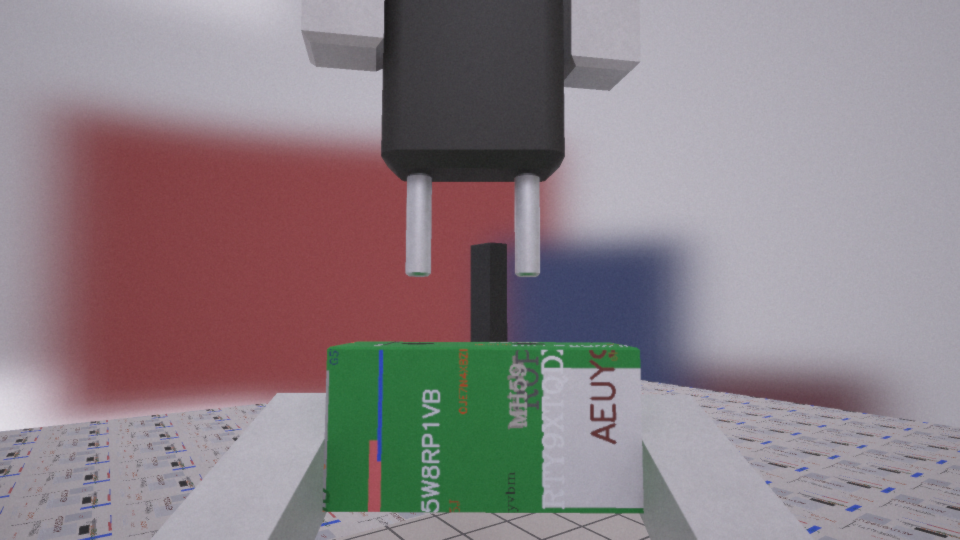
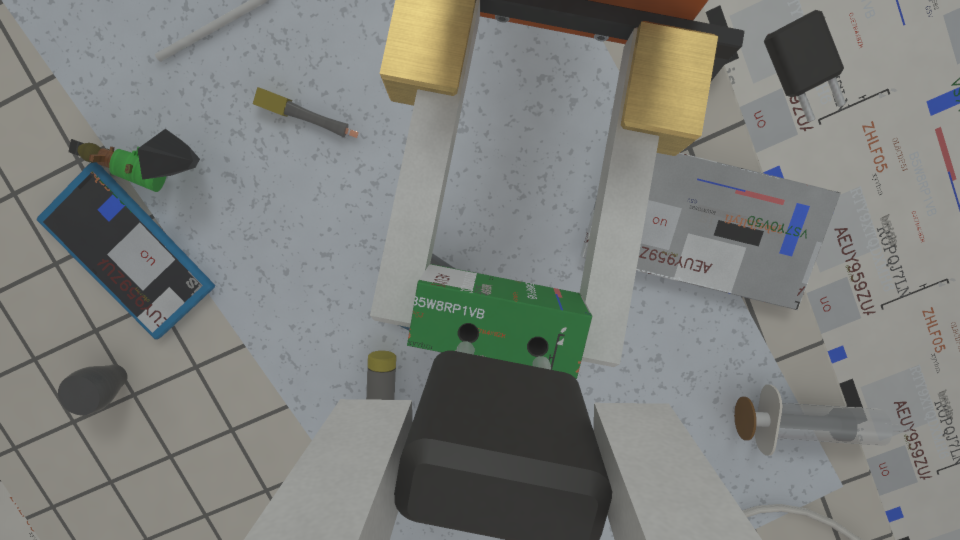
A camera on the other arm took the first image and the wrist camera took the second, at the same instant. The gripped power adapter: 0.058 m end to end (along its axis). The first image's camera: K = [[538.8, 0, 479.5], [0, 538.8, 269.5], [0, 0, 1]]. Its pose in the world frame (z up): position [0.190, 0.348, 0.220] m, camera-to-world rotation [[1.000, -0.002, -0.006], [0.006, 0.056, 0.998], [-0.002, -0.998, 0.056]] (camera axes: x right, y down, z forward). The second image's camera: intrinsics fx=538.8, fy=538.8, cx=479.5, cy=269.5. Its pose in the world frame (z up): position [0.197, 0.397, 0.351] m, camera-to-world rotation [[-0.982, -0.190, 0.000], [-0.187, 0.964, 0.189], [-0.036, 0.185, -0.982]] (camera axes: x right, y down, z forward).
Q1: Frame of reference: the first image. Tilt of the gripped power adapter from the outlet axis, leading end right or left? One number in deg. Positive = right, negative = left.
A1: 0

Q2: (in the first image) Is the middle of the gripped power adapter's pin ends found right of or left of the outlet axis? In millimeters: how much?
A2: 0 mm

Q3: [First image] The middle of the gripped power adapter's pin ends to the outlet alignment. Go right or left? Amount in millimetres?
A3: 0 mm

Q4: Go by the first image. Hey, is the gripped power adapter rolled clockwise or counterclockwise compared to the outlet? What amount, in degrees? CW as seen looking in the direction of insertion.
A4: 0°

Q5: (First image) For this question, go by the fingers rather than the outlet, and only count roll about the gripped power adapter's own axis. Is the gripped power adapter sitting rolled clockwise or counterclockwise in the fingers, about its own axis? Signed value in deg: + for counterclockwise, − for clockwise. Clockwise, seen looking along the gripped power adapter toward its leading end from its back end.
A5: -11
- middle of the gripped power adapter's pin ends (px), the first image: [472, 276]
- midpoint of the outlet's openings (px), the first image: [473, 343]
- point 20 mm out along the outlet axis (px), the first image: [473, 228]
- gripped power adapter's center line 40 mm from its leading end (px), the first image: [473, 55]
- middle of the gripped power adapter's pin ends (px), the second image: [503, 356]
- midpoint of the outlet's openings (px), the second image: [503, 340]
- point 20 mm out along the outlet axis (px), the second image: [502, 369]
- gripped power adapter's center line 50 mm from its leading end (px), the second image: [502, 475]
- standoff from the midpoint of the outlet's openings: 12 mm
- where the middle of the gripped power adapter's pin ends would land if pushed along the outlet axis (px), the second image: [503, 340]
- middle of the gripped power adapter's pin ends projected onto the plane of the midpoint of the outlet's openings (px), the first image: [472, 343]
